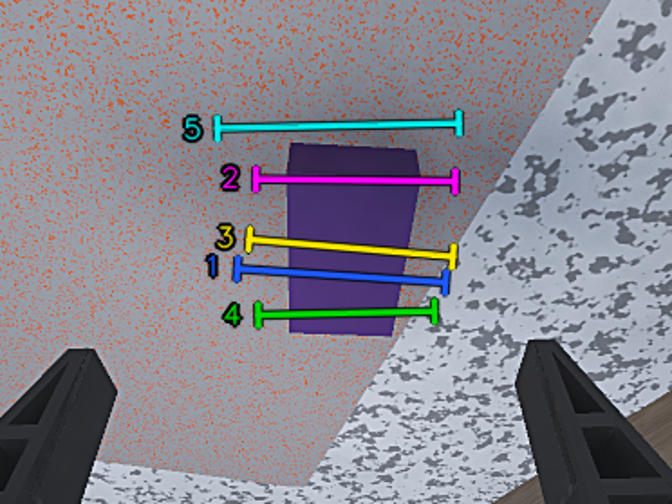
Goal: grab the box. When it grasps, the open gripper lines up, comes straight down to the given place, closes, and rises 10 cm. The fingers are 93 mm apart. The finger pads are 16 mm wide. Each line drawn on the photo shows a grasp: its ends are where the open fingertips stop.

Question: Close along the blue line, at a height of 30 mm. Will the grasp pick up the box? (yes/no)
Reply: no
